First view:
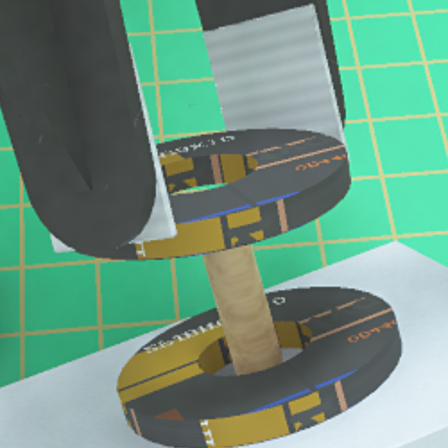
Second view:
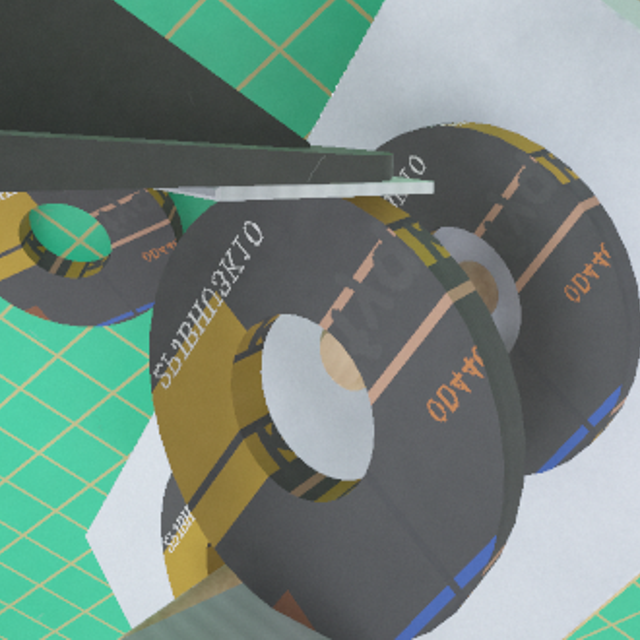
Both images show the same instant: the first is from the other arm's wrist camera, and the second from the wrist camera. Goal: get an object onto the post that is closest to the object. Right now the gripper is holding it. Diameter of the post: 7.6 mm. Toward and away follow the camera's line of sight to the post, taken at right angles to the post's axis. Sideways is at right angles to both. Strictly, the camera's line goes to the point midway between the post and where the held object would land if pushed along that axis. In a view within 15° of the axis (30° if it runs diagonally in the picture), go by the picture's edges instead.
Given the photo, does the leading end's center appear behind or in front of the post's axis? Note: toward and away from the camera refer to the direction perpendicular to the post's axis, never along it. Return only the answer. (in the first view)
In front
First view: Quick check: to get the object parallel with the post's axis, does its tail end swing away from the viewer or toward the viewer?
Away
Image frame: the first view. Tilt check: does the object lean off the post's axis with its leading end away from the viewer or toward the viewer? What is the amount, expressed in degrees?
2 degrees away
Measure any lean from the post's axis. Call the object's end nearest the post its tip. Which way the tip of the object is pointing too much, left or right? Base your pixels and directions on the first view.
It points too much to the left.
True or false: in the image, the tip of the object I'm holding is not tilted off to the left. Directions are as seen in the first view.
False
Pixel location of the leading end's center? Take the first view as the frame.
(202, 203)
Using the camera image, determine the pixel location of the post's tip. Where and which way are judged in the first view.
(215, 211)
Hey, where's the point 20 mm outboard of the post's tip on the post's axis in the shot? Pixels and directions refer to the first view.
(179, 83)
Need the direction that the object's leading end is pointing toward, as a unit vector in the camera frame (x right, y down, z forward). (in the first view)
[0.17, 0.95, 0.27]
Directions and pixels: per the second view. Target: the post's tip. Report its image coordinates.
(339, 357)
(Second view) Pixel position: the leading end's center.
(326, 389)
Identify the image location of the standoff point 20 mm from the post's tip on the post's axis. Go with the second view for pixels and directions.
(187, 436)
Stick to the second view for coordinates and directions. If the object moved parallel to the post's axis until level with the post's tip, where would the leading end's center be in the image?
(341, 381)
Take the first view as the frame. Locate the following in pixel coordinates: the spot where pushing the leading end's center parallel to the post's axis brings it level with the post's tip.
(206, 218)
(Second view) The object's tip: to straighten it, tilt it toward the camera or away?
Toward, by 5°.
